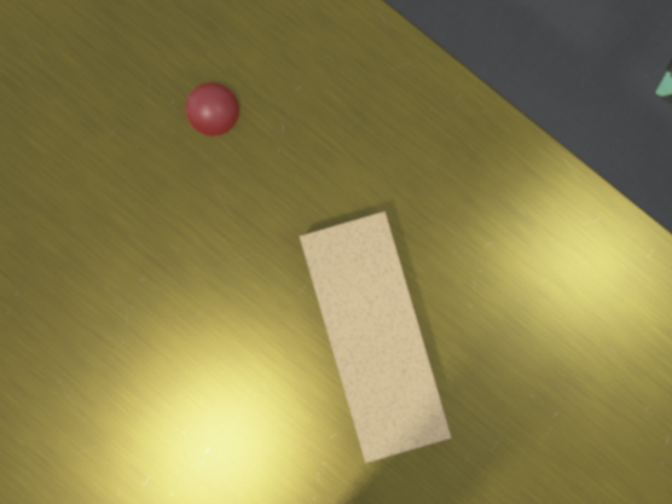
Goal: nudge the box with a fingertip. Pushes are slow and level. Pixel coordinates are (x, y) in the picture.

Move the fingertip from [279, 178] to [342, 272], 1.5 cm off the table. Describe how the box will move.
It slides along with almost no turn.
